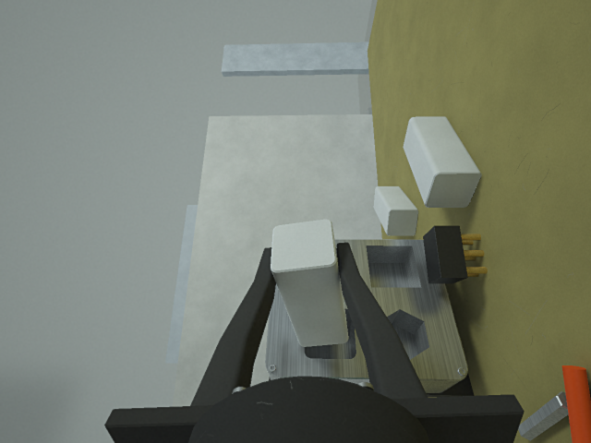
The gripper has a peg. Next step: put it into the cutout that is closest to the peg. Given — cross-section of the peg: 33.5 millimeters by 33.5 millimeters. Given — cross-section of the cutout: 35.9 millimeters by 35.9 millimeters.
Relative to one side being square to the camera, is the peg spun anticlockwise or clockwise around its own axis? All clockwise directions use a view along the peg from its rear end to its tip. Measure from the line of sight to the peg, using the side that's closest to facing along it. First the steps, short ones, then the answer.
Across its tip, its midline runs from [299, 324] to [345, 320]
Square to the camera, that would run from [300, 328] to [344, 317]
So it's rolled about 9° clockwise
Final answer: Clockwise
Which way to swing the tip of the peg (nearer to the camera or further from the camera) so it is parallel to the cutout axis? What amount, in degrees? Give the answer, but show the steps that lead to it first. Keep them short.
If it were straight, the peg would be seen about 21° from end-on
It's seen about 29° from end-on
Its rear end leans 29 - 21 = 8° further from the camera, so its tip points nearer to the camera
Final answer: Further, 8 degrees
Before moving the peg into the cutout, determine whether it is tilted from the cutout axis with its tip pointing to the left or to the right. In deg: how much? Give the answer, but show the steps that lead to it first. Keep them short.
Tip at [322, 322]
50 mm back along its center line: [311, 281]
If it were straight, that would be at [325, 291]
The difference has a component of 14.7 px to the left
At about 1.71 px/mm, that's 14.7 / 1.71 = 8.6 mm
Its rear end leans asin(8.6 / 50) = 10° that way, so its tip points to the right
Final answer: Right, 10 degrees
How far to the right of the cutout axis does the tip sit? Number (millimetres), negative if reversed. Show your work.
Tip at [322, 322], cutout at [329, 332]
Gap along the axis ≈ 8.8 mm
Pushed straight in, it lands at [322, 327]
Its miss has a component of 8.1 px to the left
Scale that way ≈ 1.41 px/mm
Offset = 8.1 / 1.41 = 5.7 mm
Final answer: -5.7
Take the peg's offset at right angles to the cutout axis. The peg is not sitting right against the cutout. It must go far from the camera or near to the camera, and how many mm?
Near to the camera, by 3.1 mm.
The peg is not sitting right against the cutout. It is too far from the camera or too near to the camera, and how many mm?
Too far from the camera, by 3.1 mm.
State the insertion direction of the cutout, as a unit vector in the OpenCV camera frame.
[0.03, 0.61, 0.80]
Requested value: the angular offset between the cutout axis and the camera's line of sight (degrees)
19 degrees
